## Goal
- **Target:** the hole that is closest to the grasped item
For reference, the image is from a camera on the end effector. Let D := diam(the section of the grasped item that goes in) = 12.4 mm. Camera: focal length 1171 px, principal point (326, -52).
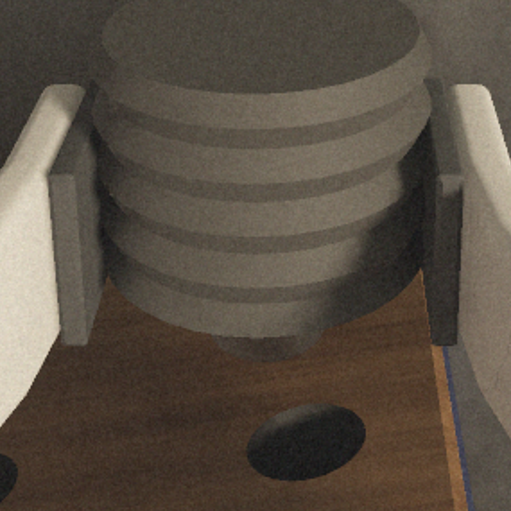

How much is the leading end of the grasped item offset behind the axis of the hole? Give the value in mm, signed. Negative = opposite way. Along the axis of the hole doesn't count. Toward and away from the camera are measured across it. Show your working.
Tip at (267, 326), hole at (306, 440)
Gap along the axis ≈ 11.4 mm
Pushed straight in, it lands at (286, 421)
Its miss has a component of 23.5 px away from the viewer
Scale that way ≈ 5.61 px/mm
Offset = 23.5 / 5.61 = 4.2 mm
Final answer: 4.2

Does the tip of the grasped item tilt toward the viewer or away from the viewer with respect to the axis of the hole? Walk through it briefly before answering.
If it were straight, the grasped item would be seen about 61° from end-on
It's seen about 54° from end-on
Its rear end leans 61 - 54 = 7° toward the viewer, so its tip points away from the viewer
Final answer: Away

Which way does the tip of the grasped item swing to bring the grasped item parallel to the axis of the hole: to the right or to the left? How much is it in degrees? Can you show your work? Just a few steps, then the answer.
Tip at (267, 326)
30 mm back along its center line: (262, 66)
If it were straight, that would be at (214, 58)
The difference has a component of 45.0 px to the right
At about 10.13 px/mm, that's 45.0 / 10.13 = 4.4 mm
Its rear end leans asin(4.4 / 30) = 8° that way, so its tip points to the left
Final answer: Right, 8°

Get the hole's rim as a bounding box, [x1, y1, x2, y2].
[246, 403, 365, 480]

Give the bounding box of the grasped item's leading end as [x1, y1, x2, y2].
[211, 293, 322, 362]

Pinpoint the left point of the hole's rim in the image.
(246, 454)

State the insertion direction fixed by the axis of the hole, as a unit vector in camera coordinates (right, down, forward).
[0.17, 0.96, 0.21]

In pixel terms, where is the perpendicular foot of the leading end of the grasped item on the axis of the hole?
(287, 342)
